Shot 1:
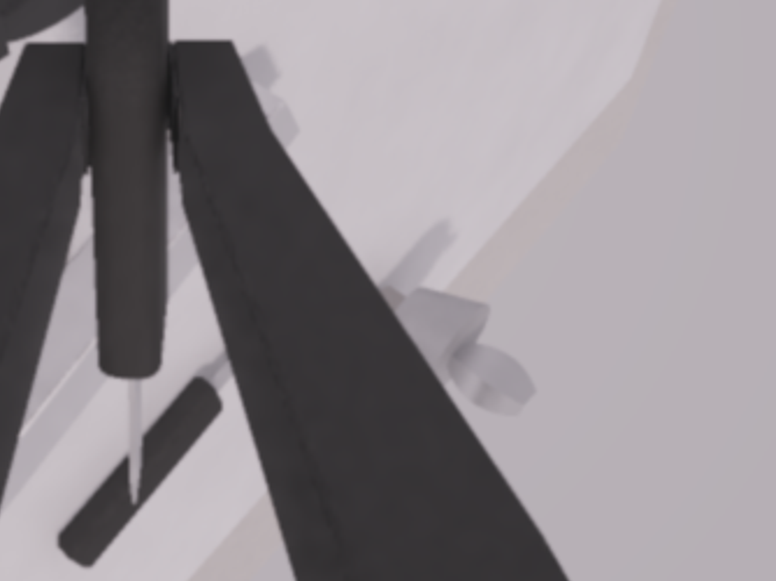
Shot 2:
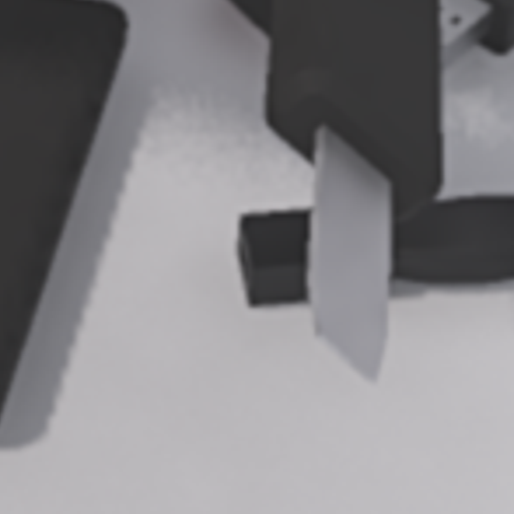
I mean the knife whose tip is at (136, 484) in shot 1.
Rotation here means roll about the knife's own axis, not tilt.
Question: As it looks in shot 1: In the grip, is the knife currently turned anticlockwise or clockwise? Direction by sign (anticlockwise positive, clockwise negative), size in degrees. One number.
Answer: -6
